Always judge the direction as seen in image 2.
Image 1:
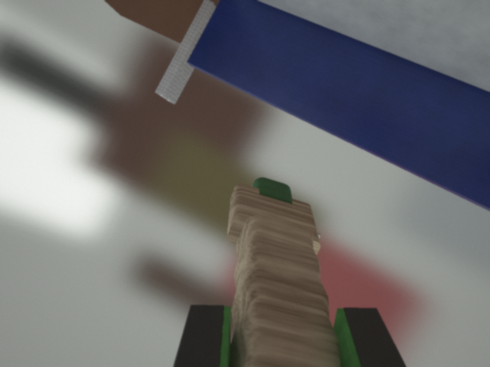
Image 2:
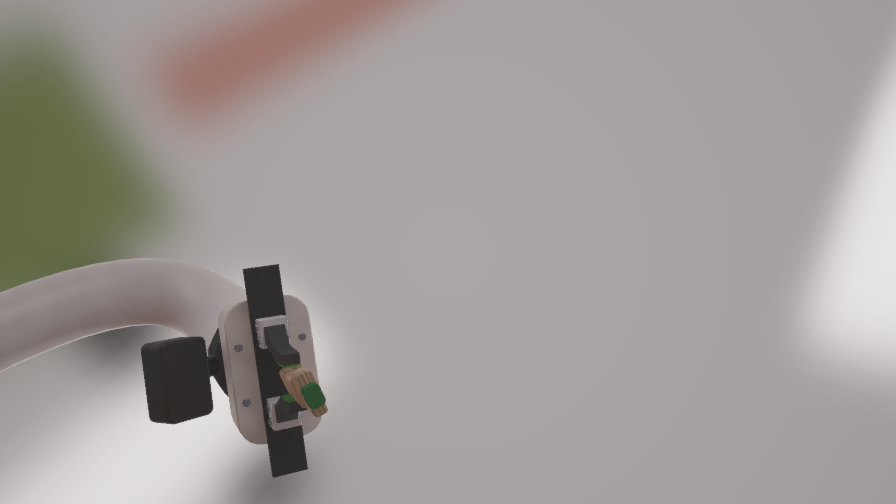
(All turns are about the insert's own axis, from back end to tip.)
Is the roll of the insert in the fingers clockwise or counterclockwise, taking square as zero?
counterclockwise
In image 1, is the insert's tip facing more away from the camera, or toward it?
away
